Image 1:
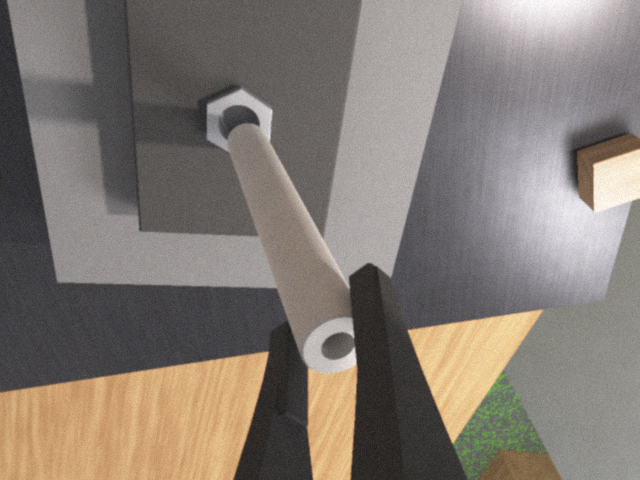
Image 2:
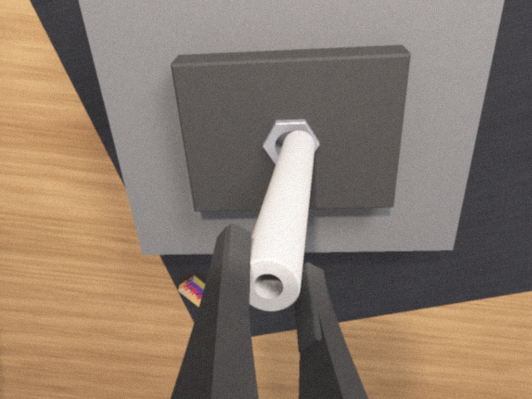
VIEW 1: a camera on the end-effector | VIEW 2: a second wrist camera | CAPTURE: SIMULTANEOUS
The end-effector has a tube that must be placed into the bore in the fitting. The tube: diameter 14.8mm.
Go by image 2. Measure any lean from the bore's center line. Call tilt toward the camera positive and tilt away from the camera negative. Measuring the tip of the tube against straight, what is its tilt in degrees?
-8.2°
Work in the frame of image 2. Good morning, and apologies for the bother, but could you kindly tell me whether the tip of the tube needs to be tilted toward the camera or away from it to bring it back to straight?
Toward
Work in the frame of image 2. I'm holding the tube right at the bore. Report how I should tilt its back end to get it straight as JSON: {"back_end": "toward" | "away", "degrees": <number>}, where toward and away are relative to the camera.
{"back_end": "away", "degrees": 8.2}
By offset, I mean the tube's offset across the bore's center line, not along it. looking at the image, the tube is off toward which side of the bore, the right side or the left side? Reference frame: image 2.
the right side
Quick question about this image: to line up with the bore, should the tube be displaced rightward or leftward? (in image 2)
It should be displaced leftward.
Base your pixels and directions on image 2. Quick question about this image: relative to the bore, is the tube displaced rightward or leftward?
It's displaced rightward.
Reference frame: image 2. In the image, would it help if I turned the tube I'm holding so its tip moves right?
No
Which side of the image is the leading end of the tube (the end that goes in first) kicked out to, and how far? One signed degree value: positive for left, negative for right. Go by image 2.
-4.4°
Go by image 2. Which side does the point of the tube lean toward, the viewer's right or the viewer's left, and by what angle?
The viewer's right, 4.4°
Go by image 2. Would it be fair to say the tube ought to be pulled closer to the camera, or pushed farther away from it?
pushed
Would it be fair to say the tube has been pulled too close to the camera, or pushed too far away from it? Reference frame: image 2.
pulled
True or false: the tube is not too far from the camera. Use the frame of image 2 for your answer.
True
